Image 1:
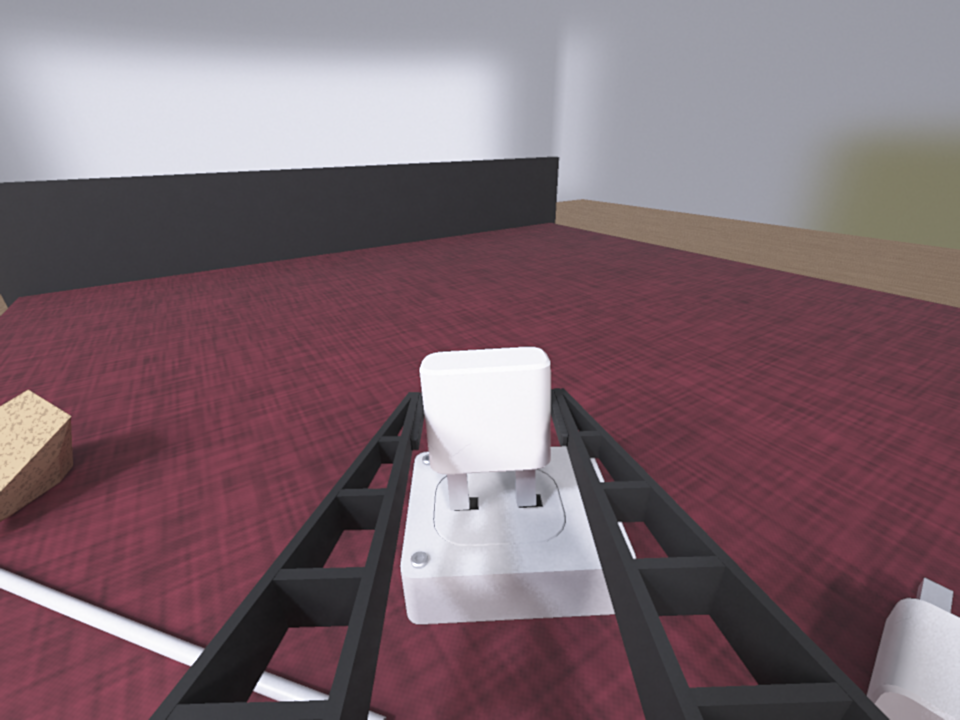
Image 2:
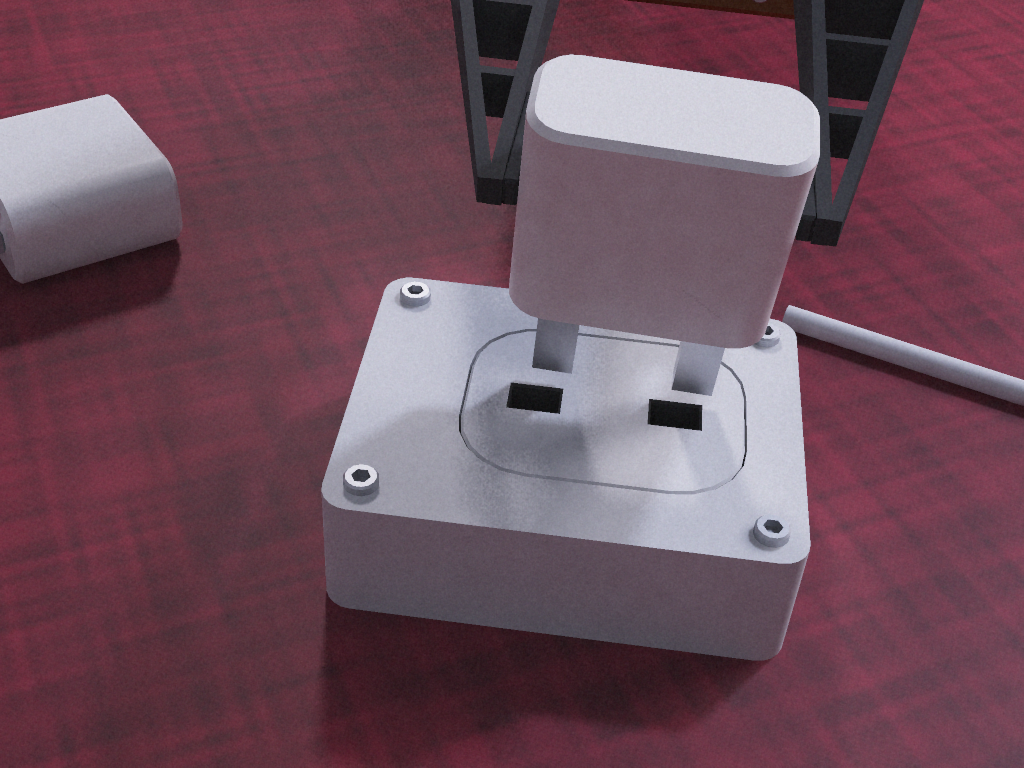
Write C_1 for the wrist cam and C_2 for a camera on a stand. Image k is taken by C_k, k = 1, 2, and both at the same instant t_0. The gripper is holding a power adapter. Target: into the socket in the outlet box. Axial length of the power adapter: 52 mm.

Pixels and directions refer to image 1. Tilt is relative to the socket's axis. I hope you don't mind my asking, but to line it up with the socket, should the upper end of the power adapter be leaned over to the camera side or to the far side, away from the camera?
Camera side
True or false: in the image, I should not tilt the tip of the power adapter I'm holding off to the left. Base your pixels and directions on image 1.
False
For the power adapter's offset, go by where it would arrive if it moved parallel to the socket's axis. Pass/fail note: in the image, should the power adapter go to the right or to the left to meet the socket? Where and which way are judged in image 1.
To the right
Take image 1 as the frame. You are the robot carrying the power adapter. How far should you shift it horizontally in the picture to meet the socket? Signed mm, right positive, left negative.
+1.8 mm
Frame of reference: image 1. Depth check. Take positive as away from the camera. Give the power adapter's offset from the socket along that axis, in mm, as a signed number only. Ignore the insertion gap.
-4.5
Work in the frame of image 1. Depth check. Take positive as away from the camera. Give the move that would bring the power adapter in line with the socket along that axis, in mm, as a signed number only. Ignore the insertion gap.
+4.5
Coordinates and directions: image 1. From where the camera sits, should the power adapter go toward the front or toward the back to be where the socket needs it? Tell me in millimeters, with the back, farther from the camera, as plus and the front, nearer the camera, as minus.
+4.5 mm
